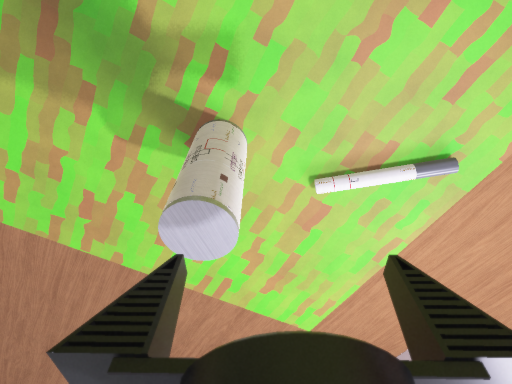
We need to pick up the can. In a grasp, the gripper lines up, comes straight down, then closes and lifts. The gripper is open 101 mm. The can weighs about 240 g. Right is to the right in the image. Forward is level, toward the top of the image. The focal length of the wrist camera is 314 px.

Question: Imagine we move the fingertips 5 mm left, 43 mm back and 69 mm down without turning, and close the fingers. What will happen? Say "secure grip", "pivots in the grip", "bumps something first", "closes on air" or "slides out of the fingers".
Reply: bumps something first

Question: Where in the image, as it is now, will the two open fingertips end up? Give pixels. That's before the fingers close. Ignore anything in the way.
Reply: (204, 235) and (336, 235)

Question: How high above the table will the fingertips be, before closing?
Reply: 110 mm
